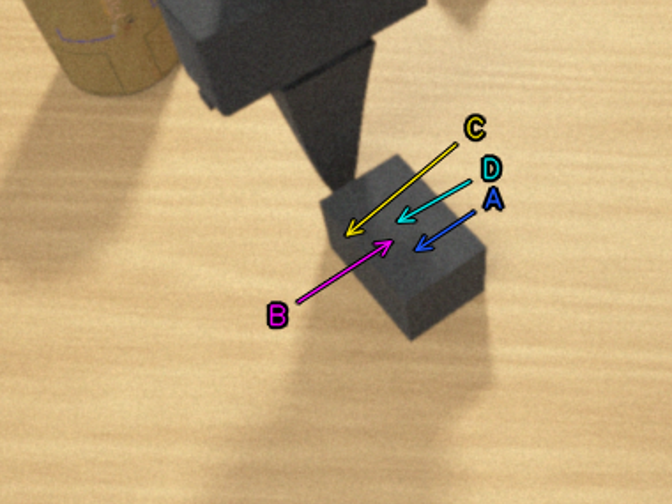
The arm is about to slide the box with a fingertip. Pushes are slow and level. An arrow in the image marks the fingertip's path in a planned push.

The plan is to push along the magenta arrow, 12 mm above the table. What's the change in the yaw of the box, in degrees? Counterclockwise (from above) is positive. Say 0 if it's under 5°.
-33
